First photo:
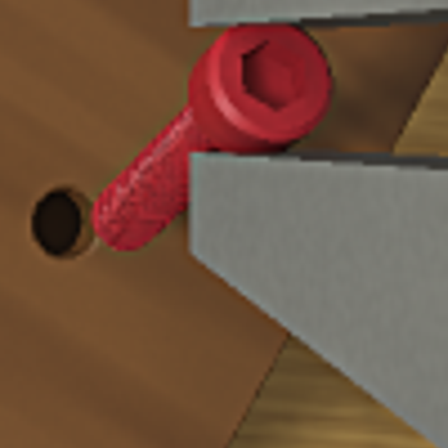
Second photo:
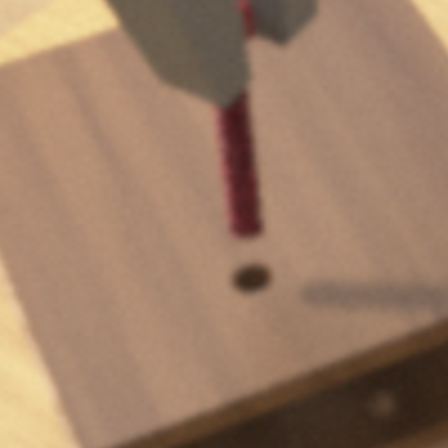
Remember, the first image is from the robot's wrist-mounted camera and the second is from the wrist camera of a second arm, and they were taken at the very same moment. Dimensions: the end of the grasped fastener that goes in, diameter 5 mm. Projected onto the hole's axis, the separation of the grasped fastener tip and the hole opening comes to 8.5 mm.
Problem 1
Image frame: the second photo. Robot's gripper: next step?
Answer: Tilt the grasped fastener's back end 8.8° left and 15.2° closer to the camera, pivoting on its tip. Shift the grasped fastener 1.0 mm left. Then guide it straight in.
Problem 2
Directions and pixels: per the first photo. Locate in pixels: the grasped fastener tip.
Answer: [123, 219]
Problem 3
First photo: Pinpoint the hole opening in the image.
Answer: [68, 223]
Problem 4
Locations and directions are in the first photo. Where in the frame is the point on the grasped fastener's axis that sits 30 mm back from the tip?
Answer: [262, 85]
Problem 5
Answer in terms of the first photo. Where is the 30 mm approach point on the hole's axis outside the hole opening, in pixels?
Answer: [241, 233]
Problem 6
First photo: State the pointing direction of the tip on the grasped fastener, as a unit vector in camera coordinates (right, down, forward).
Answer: [-0.18, 0.32, 0.93]
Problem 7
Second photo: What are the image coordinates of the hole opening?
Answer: [252, 277]
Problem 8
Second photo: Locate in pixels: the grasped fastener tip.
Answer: [246, 233]
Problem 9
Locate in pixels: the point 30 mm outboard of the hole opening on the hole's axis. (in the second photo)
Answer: [201, 108]
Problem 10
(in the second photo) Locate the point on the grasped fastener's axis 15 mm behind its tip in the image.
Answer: [234, 129]
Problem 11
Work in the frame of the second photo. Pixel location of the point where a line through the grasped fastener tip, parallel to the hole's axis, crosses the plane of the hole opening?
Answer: [260, 278]
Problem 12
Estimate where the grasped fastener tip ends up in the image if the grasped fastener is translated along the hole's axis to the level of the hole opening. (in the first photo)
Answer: [80, 217]
